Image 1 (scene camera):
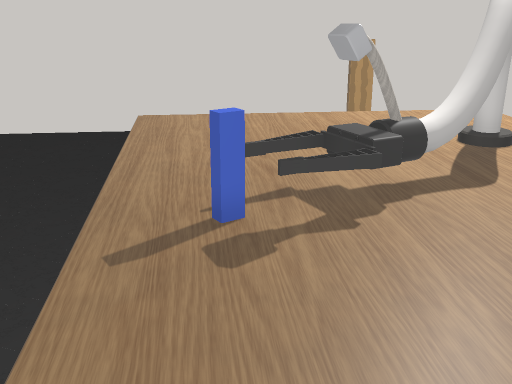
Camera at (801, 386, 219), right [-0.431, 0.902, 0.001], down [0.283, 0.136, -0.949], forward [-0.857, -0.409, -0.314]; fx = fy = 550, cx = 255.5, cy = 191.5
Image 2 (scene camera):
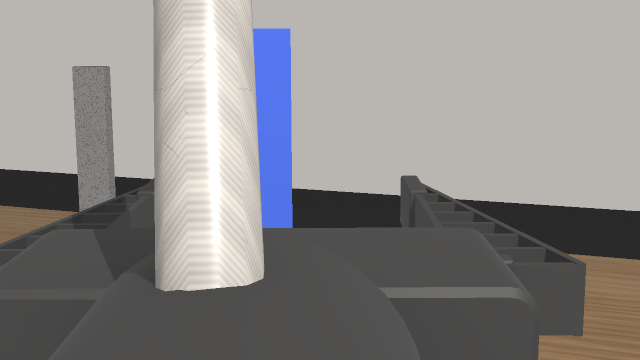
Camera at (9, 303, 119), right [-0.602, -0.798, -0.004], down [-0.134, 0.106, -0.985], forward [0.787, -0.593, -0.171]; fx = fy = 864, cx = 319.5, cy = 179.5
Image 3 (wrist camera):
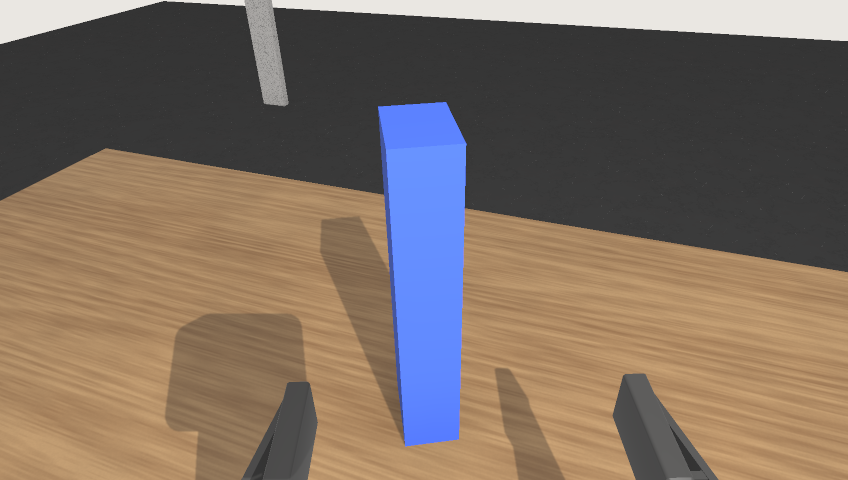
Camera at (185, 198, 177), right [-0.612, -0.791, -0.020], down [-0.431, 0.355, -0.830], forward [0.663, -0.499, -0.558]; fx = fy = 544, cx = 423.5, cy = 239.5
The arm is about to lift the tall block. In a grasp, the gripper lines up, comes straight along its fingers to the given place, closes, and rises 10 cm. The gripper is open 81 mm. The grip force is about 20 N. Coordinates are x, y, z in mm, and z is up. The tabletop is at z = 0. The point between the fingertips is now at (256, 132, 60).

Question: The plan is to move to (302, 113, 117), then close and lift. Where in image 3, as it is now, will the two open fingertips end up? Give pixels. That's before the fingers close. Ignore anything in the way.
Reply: (268, 134) and (555, 127)

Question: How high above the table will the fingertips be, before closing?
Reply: 117 mm

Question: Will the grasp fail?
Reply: No.
